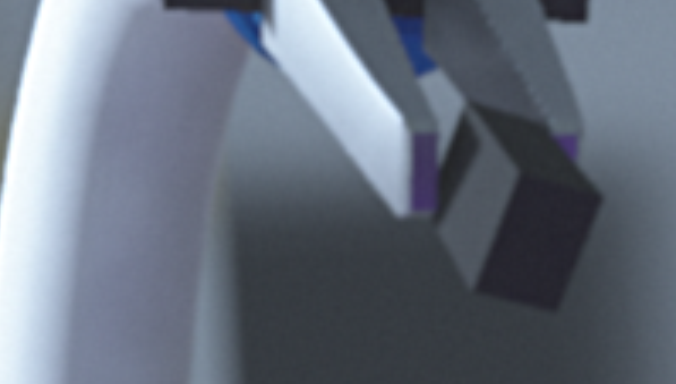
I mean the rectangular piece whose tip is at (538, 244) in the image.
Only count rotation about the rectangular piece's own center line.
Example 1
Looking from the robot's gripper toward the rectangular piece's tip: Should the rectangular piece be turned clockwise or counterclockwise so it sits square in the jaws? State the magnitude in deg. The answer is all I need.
clockwise, 17°

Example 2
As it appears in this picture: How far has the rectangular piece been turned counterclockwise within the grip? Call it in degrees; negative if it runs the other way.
-17

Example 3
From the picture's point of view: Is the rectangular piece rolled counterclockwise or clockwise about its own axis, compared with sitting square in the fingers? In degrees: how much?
clockwise, 17°
